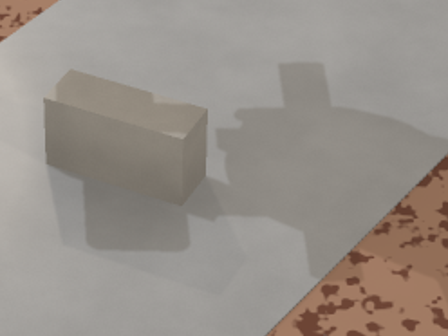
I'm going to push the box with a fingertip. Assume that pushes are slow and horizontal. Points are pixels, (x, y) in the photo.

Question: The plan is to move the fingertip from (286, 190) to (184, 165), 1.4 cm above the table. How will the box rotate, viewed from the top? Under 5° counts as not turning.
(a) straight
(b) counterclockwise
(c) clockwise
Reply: a
